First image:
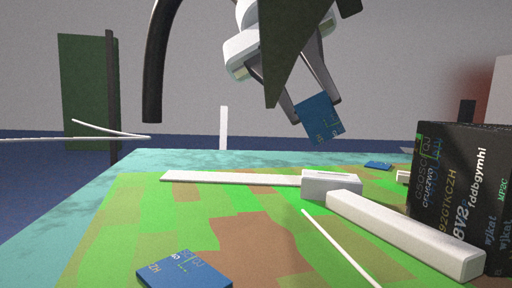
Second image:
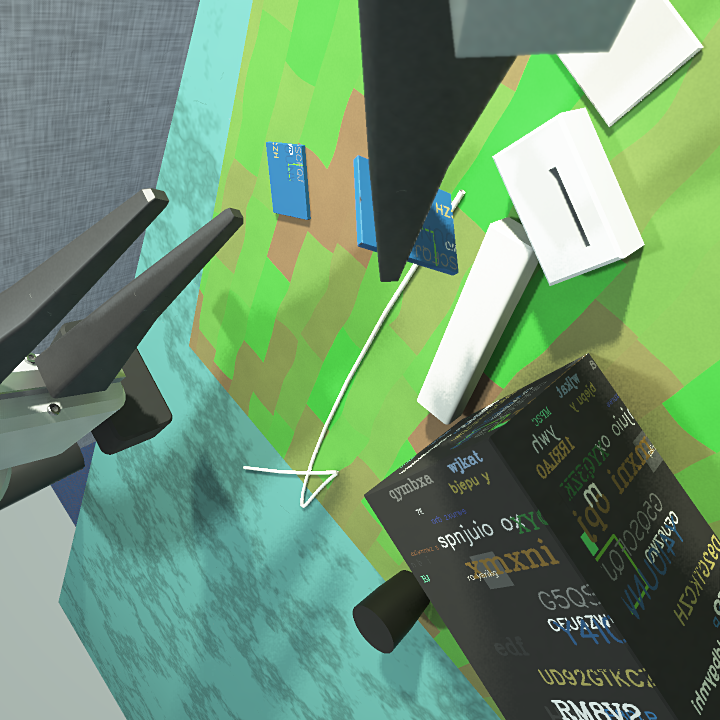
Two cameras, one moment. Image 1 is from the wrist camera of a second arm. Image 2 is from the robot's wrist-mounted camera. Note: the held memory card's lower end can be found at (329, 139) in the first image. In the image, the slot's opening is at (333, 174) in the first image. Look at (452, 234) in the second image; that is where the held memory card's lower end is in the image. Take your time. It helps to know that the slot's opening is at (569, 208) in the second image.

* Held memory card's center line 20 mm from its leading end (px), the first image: (316, 113)
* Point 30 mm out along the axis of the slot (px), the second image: (515, 232)
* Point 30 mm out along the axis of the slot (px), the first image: (337, 135)
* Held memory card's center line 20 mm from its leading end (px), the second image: (395, 213)
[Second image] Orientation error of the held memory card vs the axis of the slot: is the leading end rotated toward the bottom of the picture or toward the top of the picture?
Down
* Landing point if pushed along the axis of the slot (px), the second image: (508, 211)
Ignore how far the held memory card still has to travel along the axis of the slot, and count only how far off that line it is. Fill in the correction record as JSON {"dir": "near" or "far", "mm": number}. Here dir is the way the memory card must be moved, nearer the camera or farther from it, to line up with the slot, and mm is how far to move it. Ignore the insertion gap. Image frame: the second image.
{"dir": "near", "mm": 18.5}
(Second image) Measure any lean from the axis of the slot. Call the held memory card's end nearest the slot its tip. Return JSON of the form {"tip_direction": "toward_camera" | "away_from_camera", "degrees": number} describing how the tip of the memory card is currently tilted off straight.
{"tip_direction": "toward_camera", "degrees": 2.8}
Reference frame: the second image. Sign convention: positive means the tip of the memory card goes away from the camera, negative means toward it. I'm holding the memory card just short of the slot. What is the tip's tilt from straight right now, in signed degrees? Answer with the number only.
-2.8
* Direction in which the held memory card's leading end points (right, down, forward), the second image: [0.81, 0.14, 0.57]
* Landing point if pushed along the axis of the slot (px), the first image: (325, 180)
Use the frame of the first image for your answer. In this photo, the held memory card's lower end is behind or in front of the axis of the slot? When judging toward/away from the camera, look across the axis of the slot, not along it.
In front
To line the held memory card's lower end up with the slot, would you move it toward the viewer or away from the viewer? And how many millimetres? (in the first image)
Away, 18.7 mm
